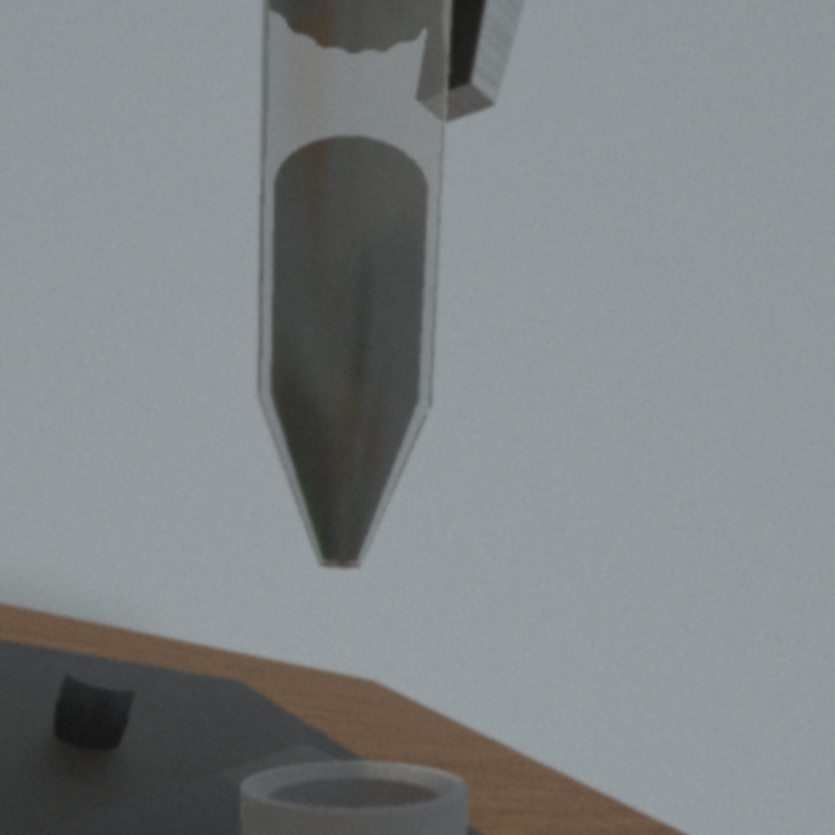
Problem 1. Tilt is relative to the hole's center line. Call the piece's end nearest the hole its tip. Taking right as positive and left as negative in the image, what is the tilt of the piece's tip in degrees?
-2°

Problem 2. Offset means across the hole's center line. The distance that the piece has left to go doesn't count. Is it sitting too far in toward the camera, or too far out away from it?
Too far out away from it

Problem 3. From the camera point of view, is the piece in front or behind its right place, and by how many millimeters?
Behind, 5 mm

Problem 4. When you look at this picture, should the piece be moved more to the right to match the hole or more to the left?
right

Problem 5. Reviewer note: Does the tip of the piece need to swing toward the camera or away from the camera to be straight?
The tip needs to swing 2° away from the camera.
